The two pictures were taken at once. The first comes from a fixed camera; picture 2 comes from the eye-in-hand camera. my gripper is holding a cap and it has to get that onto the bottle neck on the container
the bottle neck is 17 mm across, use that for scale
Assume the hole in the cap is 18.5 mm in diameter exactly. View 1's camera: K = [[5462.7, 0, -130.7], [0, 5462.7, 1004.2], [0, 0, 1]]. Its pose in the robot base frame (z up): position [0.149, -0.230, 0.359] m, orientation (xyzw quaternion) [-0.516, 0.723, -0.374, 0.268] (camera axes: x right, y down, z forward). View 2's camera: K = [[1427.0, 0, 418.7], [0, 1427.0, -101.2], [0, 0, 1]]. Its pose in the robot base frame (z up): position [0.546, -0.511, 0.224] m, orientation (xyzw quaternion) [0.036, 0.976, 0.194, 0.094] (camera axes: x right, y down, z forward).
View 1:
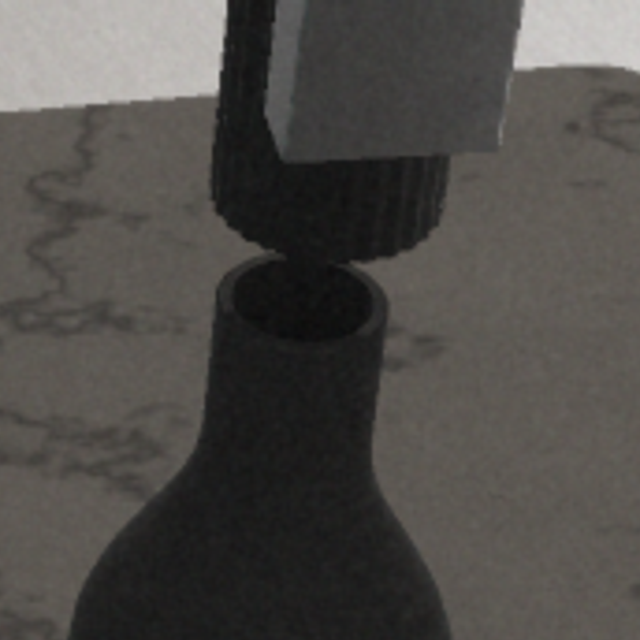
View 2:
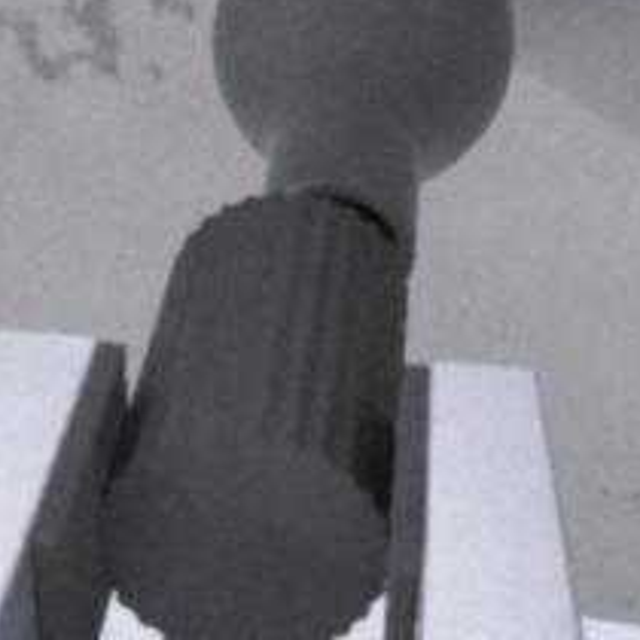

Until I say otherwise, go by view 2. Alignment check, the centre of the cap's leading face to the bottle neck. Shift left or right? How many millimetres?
3.6 mm right
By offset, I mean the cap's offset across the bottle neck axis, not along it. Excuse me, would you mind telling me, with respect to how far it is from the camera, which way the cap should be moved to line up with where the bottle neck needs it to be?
Farther from the camera
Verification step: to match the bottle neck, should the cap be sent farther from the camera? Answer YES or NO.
YES
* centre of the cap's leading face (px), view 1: (326, 196)
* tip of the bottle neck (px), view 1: (302, 299)
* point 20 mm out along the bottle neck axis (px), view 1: (323, 127)
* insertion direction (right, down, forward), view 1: [-0.04, 0.73, 0.68]
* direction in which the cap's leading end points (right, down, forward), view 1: [-0.04, 0.73, 0.68]
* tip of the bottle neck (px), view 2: (333, 252)
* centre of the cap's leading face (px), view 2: (289, 292)
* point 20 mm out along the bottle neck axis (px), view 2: (313, 387)
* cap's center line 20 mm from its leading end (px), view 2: (261, 445)
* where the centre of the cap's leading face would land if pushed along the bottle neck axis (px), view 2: (300, 233)
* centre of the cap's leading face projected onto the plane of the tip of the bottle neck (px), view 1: (316, 278)
